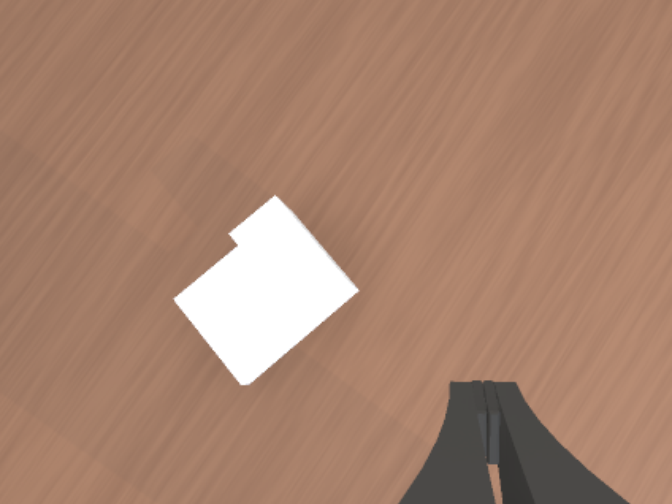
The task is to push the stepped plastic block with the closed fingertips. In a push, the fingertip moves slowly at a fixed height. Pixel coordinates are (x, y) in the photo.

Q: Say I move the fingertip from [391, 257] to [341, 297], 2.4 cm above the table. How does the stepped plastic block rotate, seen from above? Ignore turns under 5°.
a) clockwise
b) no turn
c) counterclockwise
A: a

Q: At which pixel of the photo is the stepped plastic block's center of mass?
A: [277, 282]

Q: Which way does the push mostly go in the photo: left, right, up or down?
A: left
